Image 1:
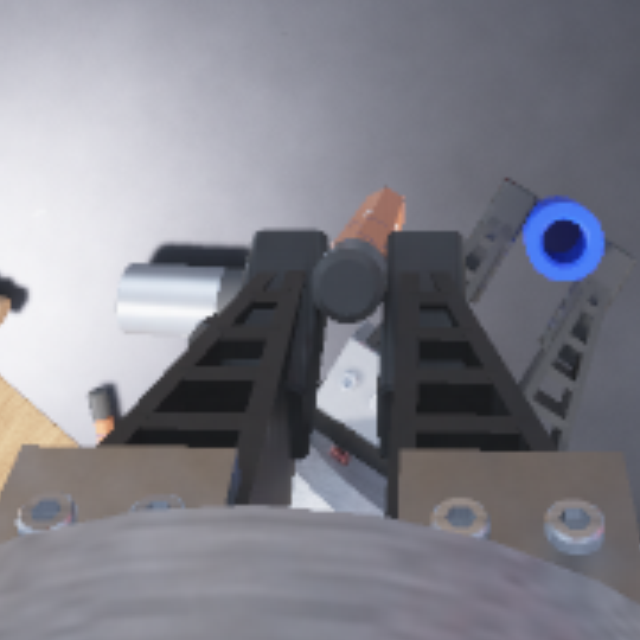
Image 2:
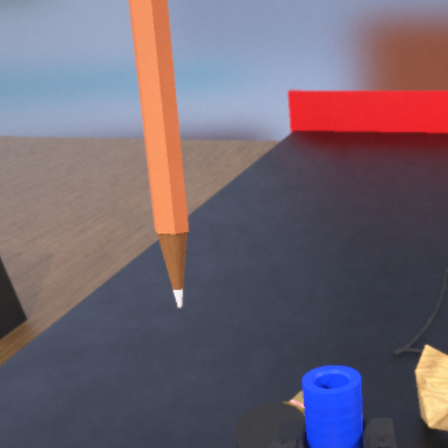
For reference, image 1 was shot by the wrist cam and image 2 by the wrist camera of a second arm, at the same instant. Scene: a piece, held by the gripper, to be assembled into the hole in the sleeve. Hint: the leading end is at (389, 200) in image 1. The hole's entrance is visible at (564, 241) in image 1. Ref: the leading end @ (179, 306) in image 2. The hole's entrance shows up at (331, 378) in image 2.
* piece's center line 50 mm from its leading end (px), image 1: (377, 225)
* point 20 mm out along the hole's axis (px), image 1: (569, 250)
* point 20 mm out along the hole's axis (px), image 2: (327, 311)
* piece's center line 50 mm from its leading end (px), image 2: (156, 78)
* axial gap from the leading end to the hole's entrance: 0.0261 m
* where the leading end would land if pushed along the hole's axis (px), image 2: (196, 401)
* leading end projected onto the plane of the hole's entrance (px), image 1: (401, 194)
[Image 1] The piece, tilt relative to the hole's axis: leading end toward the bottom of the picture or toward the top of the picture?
up
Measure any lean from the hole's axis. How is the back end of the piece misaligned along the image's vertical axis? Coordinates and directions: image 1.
Tilted down
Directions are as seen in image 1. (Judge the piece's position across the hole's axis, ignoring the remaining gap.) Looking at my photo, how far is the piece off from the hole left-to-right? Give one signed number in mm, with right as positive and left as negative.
-34.9 mm
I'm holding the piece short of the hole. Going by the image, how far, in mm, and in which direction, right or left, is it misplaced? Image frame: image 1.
34.9 mm, left
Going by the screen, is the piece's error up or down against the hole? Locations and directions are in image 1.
The error is up on the screen.
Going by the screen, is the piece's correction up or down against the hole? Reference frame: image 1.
The correction is down on the screen.
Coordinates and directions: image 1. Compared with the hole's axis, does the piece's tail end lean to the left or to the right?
right
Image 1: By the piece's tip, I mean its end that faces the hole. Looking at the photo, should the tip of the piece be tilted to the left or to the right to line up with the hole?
To the right.
